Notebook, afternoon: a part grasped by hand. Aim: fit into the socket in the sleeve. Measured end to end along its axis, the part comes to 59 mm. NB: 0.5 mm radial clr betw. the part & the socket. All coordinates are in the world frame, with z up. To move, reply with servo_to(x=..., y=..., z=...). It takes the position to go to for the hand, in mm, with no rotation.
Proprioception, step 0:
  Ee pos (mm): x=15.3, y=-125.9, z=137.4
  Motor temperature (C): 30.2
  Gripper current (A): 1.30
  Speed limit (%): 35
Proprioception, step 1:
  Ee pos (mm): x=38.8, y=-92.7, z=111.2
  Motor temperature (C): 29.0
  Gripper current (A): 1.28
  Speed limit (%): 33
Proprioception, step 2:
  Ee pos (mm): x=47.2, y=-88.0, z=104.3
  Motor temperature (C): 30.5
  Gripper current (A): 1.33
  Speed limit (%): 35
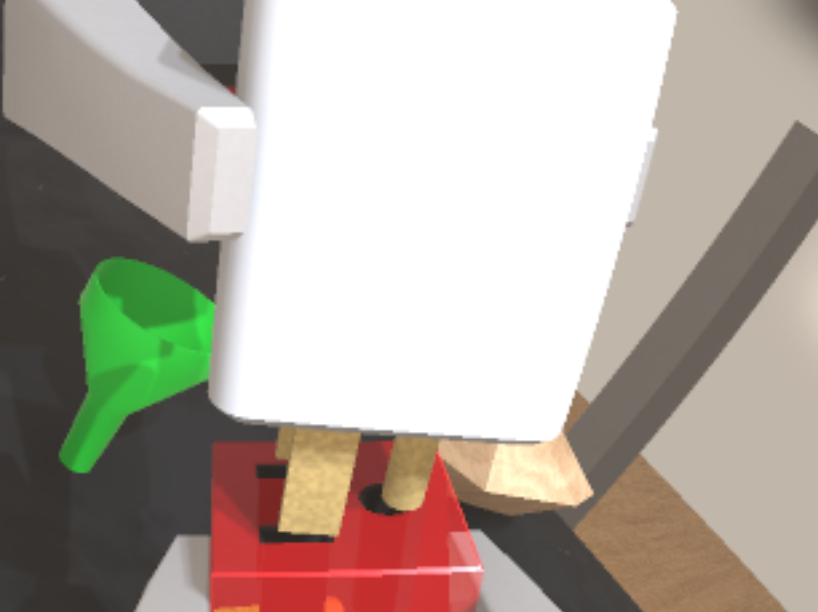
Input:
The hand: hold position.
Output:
servo_to(x=47.2, y=-88.0, z=104.3)
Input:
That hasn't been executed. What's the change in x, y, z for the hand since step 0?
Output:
x=31.9, y=37.9, z=-33.1
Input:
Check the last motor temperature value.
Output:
30.5 C
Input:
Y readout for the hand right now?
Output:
-88.0
